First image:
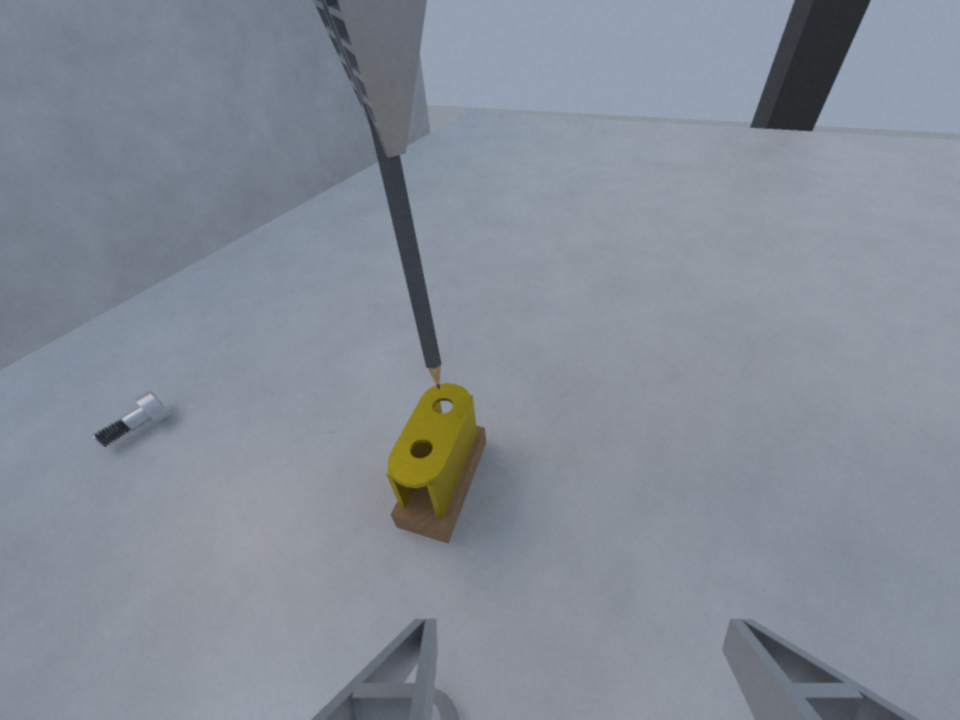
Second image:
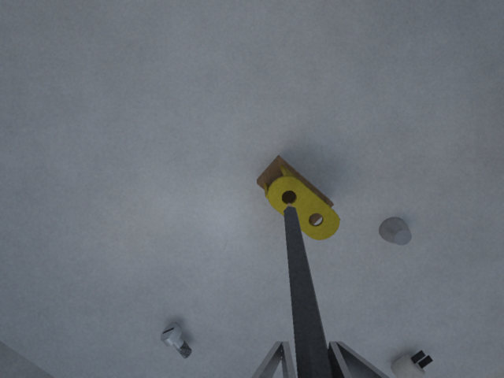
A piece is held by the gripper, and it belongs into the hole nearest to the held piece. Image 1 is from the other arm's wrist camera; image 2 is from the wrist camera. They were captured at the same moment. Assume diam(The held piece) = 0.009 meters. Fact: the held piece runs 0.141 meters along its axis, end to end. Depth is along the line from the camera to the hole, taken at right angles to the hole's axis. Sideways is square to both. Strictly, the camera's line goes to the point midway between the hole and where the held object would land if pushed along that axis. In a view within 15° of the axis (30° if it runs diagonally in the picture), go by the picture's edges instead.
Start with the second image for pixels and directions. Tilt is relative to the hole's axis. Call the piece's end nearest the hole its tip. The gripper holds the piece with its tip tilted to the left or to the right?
The tip is tilted to the right.
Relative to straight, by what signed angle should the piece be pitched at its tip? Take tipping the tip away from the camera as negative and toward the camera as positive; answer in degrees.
+2°
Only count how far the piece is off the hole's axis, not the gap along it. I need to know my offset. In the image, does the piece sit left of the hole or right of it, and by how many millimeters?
Left of it, 1.5 mm
